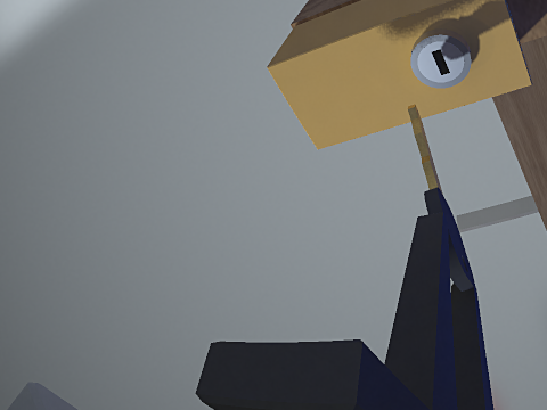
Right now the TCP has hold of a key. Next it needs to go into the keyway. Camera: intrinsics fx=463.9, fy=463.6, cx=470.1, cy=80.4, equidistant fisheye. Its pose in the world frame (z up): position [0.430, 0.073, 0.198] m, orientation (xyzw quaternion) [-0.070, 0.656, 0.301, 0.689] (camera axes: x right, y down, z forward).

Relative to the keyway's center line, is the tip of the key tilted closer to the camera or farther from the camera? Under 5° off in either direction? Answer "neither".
Closer
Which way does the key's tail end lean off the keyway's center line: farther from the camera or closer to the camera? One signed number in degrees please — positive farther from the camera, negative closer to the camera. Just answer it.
13
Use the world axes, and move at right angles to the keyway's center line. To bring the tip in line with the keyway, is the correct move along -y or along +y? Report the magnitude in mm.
-y, 3.9 mm
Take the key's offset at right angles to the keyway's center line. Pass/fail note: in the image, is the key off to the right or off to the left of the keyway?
Off to the left
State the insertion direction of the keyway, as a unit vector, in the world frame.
[1.00, 0.00, 0.00]
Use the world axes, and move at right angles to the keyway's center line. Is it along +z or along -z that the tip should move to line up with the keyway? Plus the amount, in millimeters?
-z, 9.5 mm
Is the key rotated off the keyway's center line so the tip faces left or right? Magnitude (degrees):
Left, 16°
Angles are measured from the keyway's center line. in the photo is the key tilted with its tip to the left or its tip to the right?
left
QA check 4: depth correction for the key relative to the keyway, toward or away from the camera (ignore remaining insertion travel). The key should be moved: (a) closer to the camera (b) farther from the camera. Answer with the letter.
a
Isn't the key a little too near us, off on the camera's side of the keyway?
No
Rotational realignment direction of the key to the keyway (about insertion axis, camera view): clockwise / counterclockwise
counterclockwise
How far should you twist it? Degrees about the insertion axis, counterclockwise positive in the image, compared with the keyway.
+5
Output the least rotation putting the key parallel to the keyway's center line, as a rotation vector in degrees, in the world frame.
[0, 9, 19]
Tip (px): (412, 107)
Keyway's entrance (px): (440, 62)
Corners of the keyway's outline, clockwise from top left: (431, 51), (440, 48), (450, 72), (441, 75)
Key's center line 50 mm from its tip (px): (461, 276)
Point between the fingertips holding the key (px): (449, 254)
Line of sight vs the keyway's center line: 28°
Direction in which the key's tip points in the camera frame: [-0.28, -0.69, 0.67]
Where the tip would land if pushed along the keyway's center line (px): (415, 82)
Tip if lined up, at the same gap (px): (440, 86)
